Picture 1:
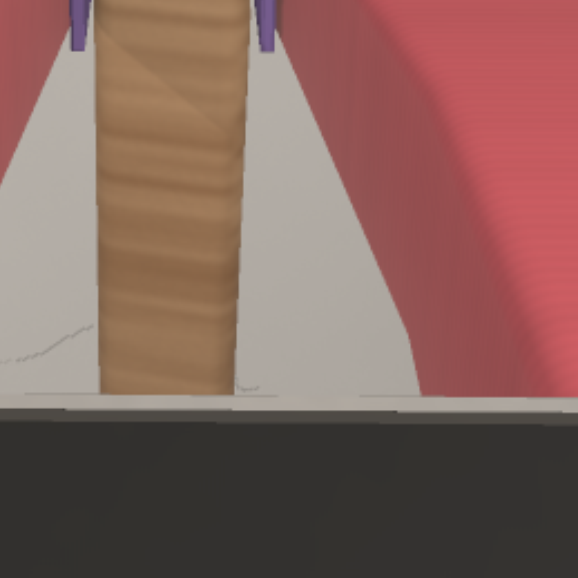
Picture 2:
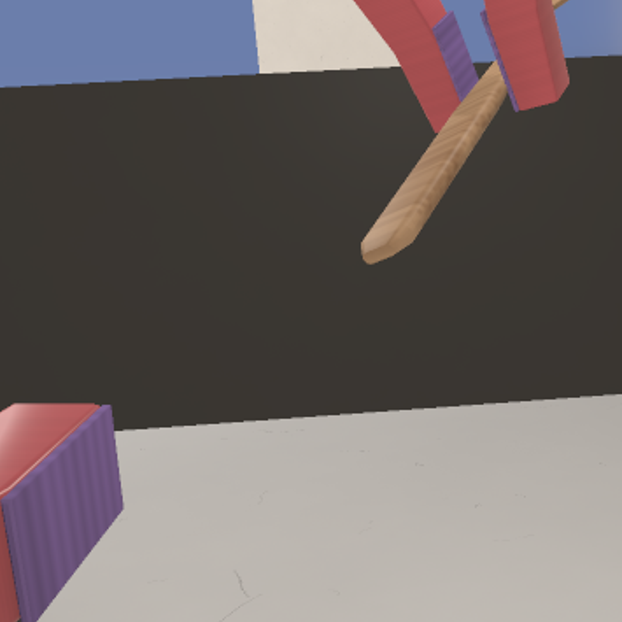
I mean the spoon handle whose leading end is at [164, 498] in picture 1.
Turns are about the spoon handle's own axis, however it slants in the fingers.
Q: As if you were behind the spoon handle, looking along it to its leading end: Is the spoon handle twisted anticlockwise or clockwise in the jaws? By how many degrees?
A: Clockwise, 10°
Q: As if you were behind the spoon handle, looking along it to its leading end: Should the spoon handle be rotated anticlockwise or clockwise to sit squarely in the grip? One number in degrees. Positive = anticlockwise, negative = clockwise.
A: 10
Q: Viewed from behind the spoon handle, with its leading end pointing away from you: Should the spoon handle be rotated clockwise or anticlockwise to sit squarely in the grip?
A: Anticlockwise
